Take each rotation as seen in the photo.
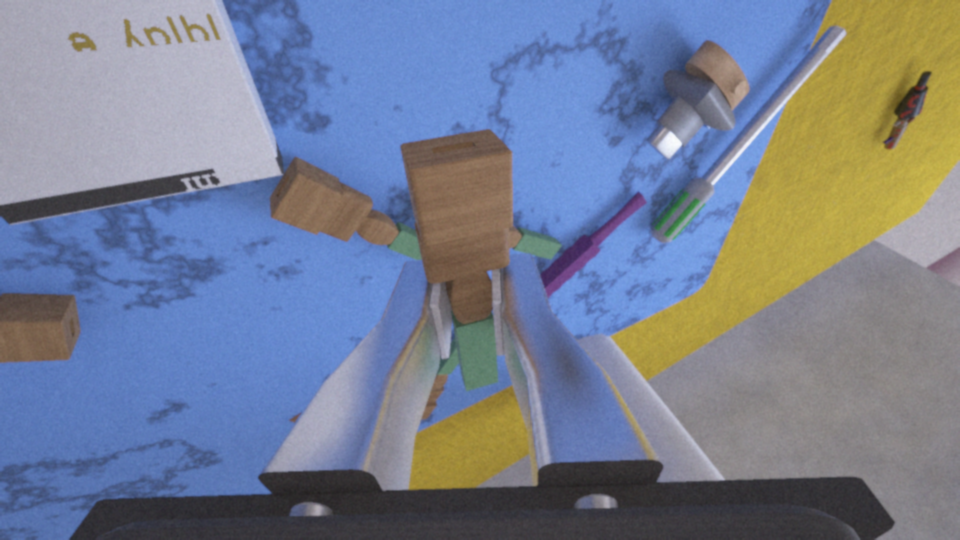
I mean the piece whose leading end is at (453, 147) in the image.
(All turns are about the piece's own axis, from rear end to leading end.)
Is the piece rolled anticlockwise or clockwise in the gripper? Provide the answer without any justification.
anticlockwise
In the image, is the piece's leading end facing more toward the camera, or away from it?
toward
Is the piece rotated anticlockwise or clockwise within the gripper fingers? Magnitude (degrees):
17° anticlockwise
